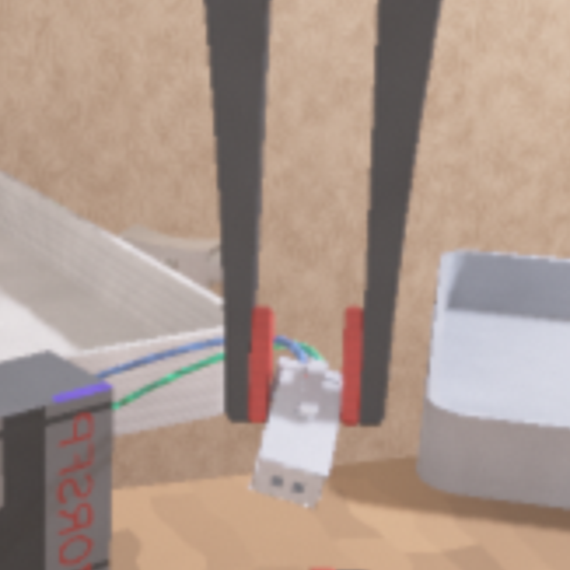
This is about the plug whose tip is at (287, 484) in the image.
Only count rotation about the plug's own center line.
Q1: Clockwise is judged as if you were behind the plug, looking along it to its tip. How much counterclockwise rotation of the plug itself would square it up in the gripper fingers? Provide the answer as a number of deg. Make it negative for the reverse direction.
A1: -17
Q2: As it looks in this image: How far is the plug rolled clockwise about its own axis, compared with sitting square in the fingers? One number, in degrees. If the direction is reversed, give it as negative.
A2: 17
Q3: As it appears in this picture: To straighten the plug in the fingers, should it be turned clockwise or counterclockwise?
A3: Counterclockwise
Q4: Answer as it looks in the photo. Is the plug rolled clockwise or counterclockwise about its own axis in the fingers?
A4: Clockwise
